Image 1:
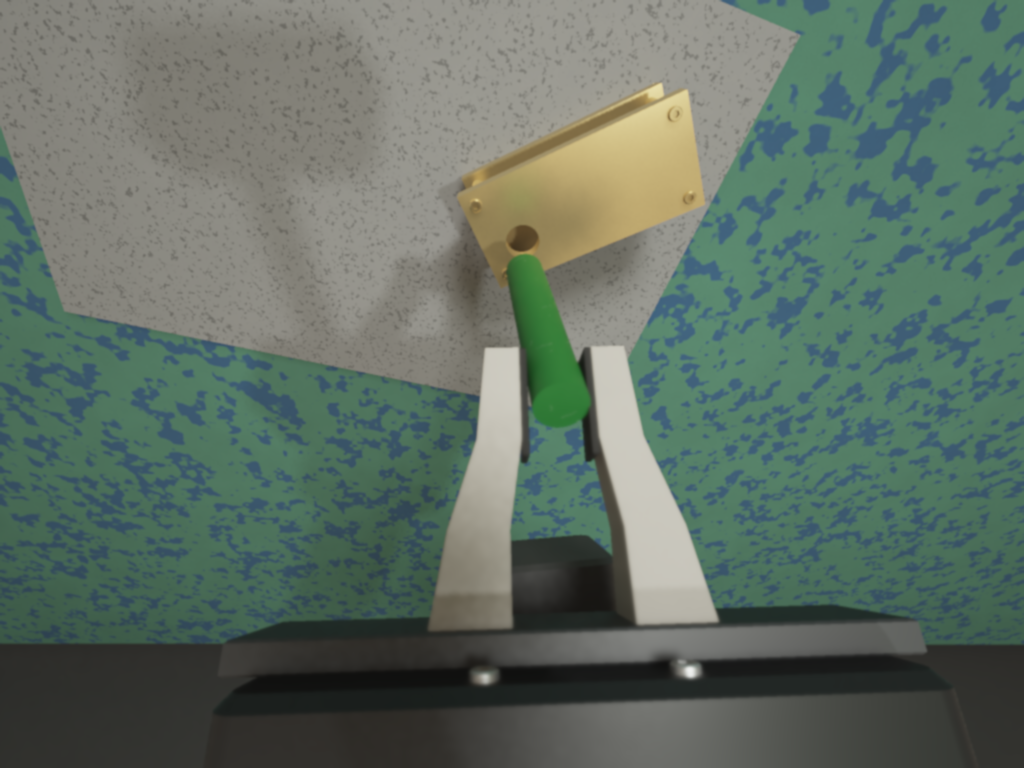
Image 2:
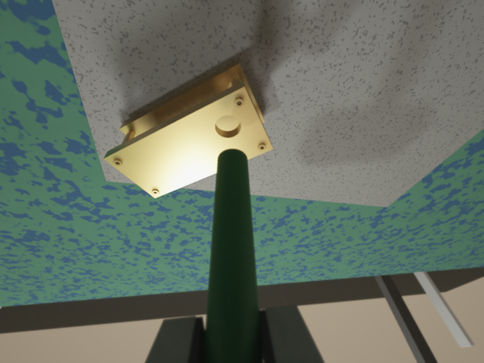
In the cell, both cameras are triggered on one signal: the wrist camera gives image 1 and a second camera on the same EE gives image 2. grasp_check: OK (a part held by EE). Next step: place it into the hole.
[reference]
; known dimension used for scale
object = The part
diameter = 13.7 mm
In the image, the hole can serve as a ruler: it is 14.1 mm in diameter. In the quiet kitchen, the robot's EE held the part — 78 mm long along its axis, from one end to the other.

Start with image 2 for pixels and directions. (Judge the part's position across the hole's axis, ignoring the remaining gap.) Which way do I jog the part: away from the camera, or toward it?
away

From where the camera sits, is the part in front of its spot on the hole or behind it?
in front
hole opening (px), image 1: (522, 241)
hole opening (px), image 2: (228, 127)

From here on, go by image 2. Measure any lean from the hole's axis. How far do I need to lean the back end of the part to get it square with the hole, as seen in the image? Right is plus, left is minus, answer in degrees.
3°

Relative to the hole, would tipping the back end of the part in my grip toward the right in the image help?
Yes

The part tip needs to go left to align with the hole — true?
yes
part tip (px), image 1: (524, 271)
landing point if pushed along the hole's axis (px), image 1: (520, 244)
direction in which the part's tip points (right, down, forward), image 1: [-0.09, -0.60, 0.80]
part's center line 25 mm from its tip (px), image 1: (532, 302)
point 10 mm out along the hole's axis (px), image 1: (523, 250)
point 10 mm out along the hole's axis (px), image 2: (228, 138)
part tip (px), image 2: (232, 160)

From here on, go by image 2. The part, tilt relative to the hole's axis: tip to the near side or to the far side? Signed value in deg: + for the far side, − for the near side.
0
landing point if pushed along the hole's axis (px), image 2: (229, 125)
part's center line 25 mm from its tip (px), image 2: (232, 206)

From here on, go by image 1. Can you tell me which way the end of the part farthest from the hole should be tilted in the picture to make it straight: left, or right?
Left

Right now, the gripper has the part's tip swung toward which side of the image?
Left
